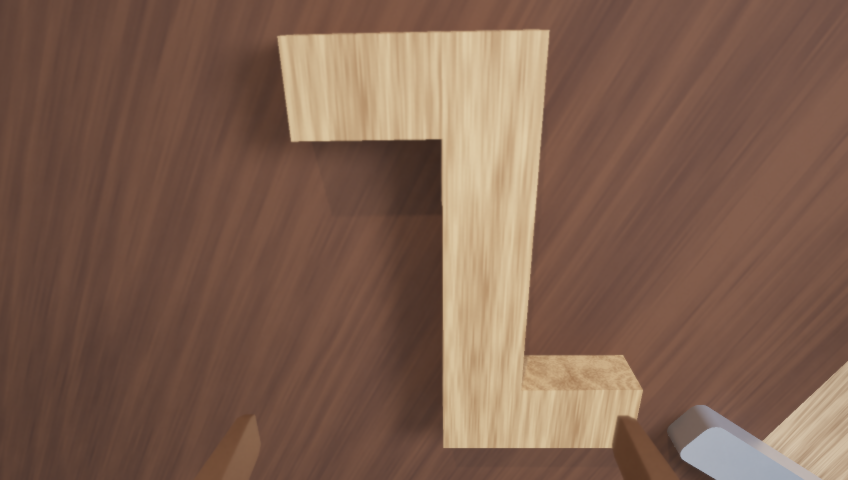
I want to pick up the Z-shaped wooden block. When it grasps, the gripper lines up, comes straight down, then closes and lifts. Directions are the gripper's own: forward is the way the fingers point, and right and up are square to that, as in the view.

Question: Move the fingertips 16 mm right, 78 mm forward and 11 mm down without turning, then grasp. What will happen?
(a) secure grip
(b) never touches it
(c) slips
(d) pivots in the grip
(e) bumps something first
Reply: a

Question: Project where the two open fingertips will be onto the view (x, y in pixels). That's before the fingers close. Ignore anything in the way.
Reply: (389, 275) and (576, 274)
